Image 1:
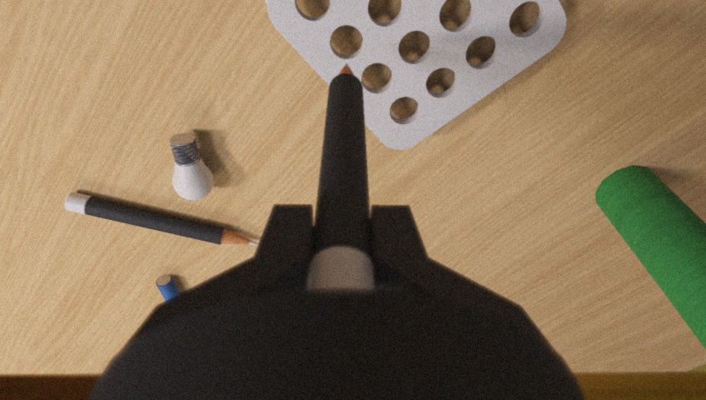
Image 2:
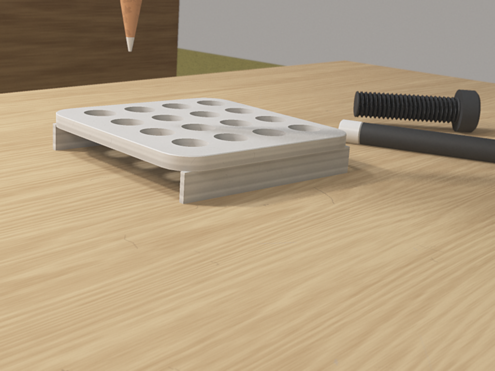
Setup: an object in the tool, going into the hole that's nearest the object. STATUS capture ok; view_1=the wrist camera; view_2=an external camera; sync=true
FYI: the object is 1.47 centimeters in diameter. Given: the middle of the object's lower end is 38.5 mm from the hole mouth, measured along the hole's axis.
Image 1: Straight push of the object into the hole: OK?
Yes. It's lined up and straight, so guide it straight in.
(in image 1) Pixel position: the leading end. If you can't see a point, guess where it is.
[346, 65]
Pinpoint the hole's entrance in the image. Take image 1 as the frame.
[346, 42]
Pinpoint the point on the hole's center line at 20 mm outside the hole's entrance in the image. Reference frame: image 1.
[346, 54]
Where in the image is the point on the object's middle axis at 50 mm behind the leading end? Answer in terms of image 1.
[345, 110]
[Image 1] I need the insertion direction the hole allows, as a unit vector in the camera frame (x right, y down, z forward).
[-0.01, -0.62, 0.79]
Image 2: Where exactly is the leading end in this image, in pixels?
[130, 51]
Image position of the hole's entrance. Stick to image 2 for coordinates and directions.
[127, 122]
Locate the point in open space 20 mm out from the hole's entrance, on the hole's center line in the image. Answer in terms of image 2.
[128, 85]
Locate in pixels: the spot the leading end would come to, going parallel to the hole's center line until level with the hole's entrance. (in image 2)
[128, 121]
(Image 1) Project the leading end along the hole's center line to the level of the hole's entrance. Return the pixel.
[346, 40]
